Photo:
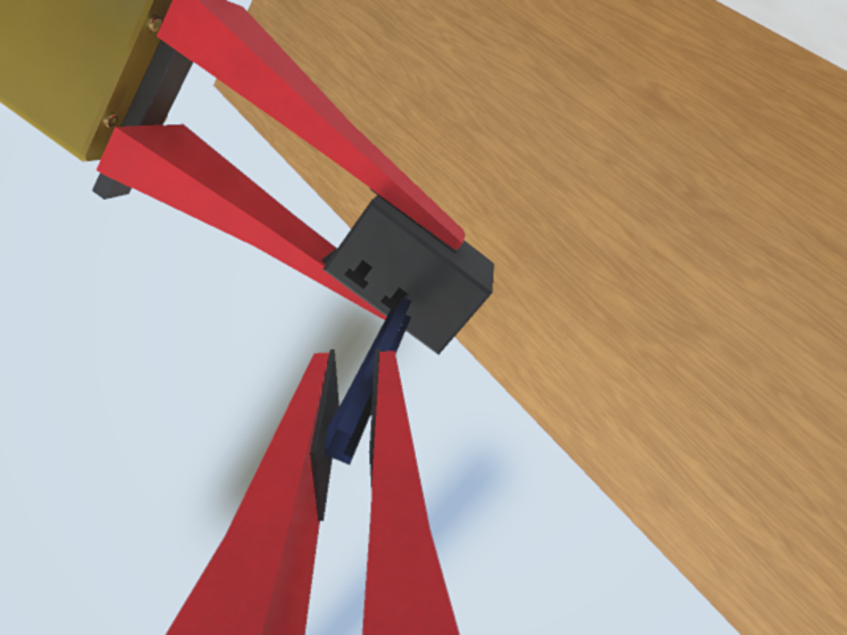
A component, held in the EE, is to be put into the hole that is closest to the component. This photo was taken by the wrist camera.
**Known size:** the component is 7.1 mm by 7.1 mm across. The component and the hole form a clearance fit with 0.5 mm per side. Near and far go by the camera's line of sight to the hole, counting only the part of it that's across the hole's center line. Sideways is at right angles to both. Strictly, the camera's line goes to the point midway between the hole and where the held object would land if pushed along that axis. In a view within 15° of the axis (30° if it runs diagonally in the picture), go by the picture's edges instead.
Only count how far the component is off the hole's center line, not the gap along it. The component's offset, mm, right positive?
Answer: 2.9 mm
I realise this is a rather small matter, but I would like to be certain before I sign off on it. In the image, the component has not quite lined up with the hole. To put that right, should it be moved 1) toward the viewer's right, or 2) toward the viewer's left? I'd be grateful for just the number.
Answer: 2
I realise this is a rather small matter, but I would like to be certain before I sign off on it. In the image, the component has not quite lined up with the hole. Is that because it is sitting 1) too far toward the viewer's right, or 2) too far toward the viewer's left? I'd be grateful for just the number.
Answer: 1
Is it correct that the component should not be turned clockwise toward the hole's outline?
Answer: No
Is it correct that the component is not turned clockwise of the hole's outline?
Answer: Yes
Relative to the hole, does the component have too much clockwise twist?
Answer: No.
